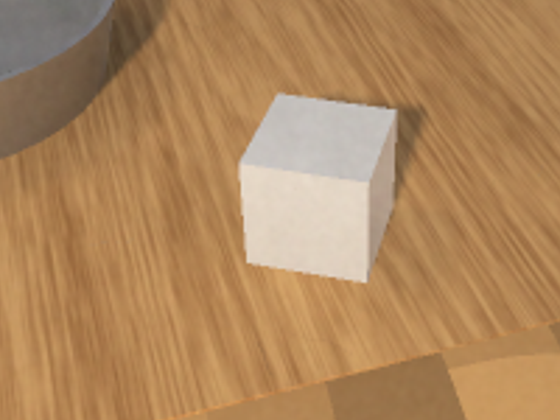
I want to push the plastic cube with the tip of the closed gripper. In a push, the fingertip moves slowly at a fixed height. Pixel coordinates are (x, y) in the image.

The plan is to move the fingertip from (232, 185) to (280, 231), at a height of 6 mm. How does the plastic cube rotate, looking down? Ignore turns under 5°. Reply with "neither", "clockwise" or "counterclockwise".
counterclockwise
